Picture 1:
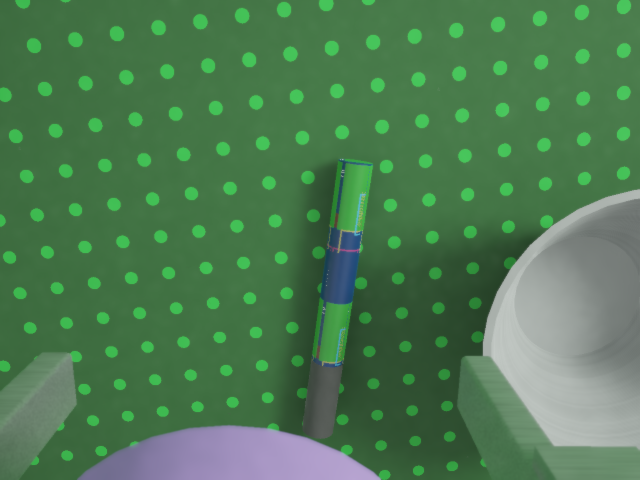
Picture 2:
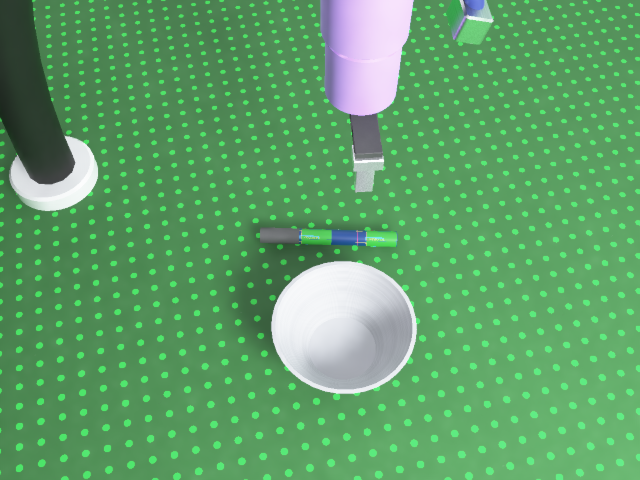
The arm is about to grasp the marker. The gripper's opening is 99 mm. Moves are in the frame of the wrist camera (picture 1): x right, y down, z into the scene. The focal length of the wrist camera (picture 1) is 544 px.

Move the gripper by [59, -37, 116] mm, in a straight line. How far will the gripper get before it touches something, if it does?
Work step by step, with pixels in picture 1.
Path of the gripper's tip: [268, 378] to [416, 238]
Height above the table: 130 mm to 9 mm
After 83 mm, a finger hits the bowl at [510, 267].
Answer: About 83 mm
